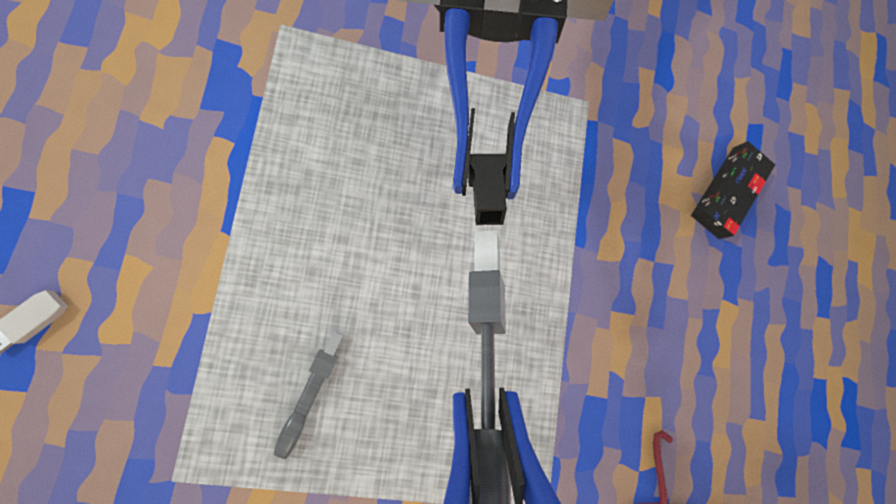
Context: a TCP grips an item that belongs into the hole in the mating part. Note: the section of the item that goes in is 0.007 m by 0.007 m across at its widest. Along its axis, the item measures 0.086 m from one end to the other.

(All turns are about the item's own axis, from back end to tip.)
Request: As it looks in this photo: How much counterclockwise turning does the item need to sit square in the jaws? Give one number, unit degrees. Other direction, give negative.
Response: -13
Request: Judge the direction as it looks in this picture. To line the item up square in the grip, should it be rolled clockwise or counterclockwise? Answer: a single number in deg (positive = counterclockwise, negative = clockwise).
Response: -13
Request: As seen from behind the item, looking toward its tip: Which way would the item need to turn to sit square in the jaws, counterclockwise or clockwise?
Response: Clockwise
